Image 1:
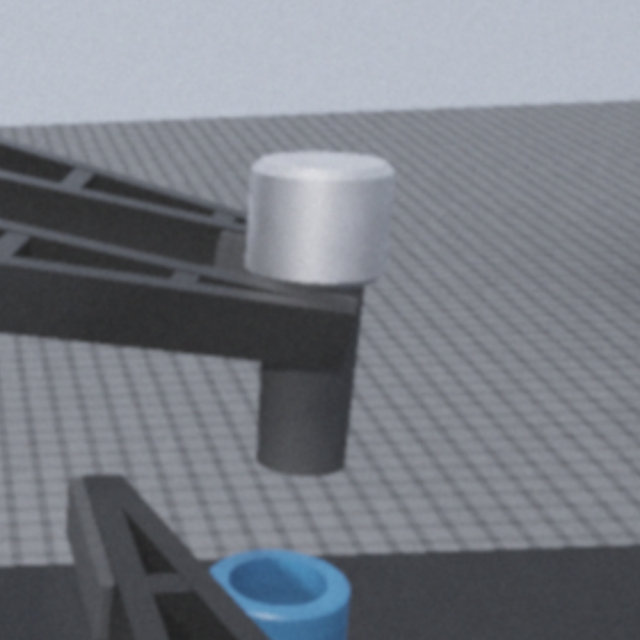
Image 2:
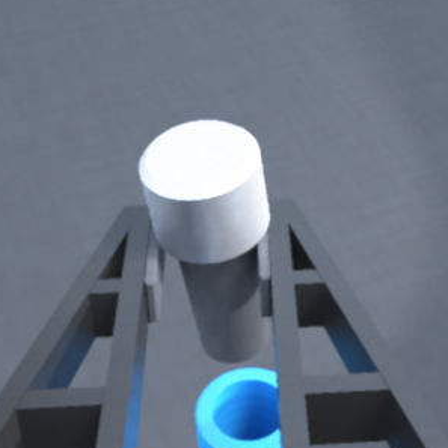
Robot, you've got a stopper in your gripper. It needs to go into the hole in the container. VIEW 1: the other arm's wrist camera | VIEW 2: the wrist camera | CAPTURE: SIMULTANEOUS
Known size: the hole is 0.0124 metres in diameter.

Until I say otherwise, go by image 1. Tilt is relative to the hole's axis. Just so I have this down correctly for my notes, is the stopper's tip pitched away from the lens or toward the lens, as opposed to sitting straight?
Toward
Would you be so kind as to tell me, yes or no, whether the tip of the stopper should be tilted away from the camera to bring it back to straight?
Yes
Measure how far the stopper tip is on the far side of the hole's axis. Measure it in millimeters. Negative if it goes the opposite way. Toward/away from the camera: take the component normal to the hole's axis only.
1.5
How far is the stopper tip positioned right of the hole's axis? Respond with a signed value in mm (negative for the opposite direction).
1.8
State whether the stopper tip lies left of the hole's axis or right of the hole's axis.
Right
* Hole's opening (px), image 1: (277, 581)
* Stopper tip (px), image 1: (300, 461)
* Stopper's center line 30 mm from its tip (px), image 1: (318, 221)
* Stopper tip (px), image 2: (235, 336)
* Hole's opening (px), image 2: (249, 409)
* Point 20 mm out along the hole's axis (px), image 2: (245, 328)
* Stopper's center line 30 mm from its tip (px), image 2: (206, 193)
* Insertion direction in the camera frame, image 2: [0.00, 0.78, 0.63]
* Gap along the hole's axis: 16.4 mm
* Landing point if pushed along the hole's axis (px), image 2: (239, 401)
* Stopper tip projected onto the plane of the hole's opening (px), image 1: (292, 576)
